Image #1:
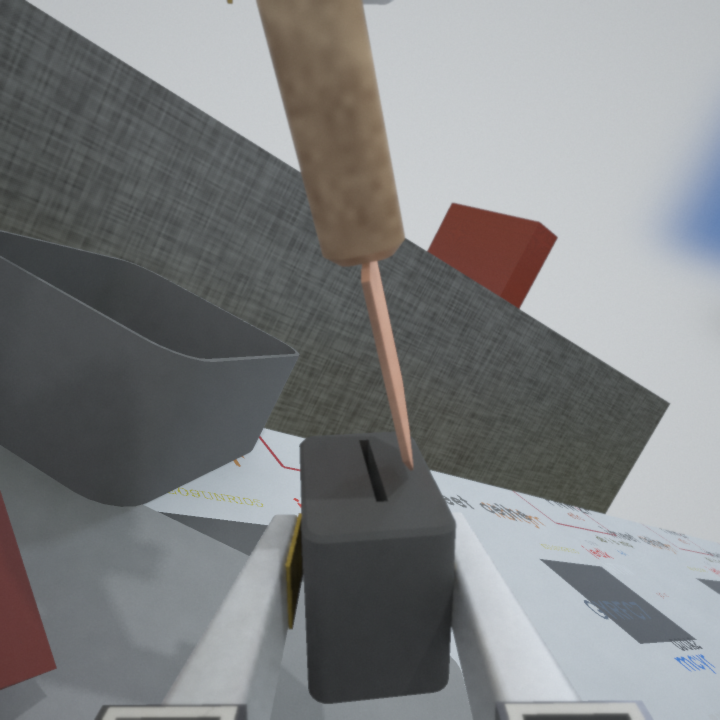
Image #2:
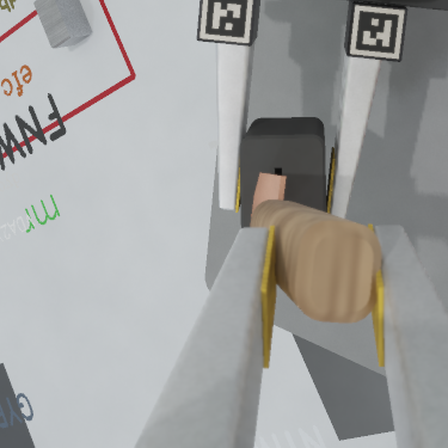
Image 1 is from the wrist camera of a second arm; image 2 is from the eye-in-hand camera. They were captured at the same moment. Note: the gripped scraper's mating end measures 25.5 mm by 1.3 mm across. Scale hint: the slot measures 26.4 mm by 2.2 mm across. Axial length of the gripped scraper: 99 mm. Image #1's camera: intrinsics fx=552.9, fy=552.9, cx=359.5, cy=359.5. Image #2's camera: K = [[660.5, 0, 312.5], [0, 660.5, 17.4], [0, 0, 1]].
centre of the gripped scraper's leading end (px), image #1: (409, 449)
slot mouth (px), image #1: (371, 467)
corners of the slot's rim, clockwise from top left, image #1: (358, 440), (368, 439), (388, 501), (376, 502)
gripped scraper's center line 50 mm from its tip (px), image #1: (354, 200)
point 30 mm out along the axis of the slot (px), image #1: (371, 318)
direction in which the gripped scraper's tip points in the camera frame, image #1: [0.21, 0.85, 0.49]
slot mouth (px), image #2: (278, 212)
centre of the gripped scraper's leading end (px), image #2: (252, 216)
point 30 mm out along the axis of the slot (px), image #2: (272, 248)
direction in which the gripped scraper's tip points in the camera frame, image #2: [-0.22, 0.20, 0.95]
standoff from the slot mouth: 3.3 mm
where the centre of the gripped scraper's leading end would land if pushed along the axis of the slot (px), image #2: (253, 213)
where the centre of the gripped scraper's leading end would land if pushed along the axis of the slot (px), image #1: (409, 464)
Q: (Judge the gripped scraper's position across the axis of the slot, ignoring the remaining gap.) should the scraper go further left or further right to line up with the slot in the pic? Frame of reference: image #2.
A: further right
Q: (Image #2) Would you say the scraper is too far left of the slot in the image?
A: Yes
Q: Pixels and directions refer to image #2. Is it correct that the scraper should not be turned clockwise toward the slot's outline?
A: Yes
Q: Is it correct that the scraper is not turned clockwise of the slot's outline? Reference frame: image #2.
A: No
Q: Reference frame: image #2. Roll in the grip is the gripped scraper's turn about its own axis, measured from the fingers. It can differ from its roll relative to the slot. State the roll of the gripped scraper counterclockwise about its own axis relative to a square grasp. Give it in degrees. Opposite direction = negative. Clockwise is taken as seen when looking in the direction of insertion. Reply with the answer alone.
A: -8
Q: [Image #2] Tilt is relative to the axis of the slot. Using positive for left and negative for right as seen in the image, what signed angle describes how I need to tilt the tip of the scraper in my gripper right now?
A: -10°
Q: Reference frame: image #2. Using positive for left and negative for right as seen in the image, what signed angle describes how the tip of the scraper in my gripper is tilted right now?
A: 10°
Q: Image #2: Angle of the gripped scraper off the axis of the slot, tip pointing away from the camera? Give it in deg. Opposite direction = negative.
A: 15
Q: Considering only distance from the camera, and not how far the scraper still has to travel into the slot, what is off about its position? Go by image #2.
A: It is too far from the camera
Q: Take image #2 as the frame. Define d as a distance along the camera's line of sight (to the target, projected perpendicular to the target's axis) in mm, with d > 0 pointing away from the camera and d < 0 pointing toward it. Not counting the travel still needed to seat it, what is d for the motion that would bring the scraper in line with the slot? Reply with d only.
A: -2.2
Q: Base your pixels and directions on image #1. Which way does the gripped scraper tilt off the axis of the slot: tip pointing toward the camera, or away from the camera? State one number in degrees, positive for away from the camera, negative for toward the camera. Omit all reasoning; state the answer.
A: 15
